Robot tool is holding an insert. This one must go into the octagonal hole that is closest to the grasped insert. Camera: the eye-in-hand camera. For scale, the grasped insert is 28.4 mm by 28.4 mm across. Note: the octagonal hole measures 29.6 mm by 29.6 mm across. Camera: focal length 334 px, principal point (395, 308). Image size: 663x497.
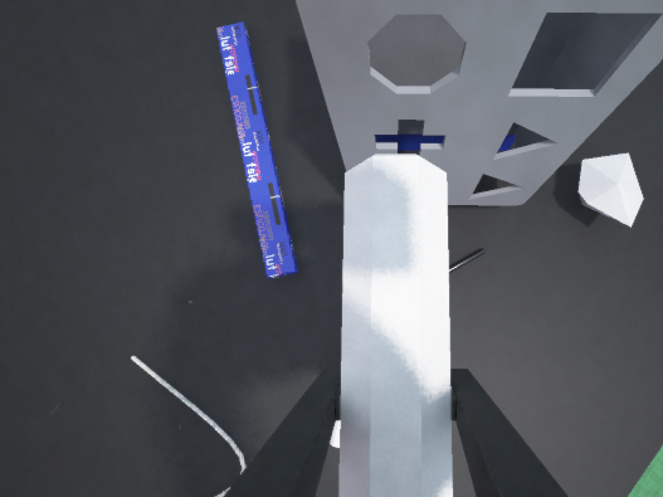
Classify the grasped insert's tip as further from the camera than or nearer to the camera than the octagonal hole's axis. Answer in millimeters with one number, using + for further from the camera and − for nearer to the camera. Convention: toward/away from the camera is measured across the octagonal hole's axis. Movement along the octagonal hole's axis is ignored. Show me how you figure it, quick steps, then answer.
Tip at (395, 179), octagonal hole at (415, 59)
Gap along the axis ≈ 40.9 mm
Pushed straight in, it lands at (396, 51)
Its miss has a component of 8.5 px nearer to the camera
Scale that way ≈ 2.7 px/mm
Offset = 8.5 / 2.7 = 3.1 mm
Answer: -3.1

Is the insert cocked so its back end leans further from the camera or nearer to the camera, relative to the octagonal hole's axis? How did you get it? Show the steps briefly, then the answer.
If it were straight, the insert would be seen about 64° from end-on
It's seen about 62° from end-on
Its back end leans 64 - 62 = 2° nearer to the camera, so its tip points further from the camera
Answer: nearer

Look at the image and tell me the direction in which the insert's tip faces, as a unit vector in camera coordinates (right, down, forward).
[0.00, -0.99, 0.11]

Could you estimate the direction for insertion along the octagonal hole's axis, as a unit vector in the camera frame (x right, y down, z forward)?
[0.01, -1.00, 0.09]

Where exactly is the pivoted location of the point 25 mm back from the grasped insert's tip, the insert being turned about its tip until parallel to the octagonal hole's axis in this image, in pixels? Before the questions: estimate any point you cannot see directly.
(394, 262)

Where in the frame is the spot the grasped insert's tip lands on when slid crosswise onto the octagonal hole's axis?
(415, 184)
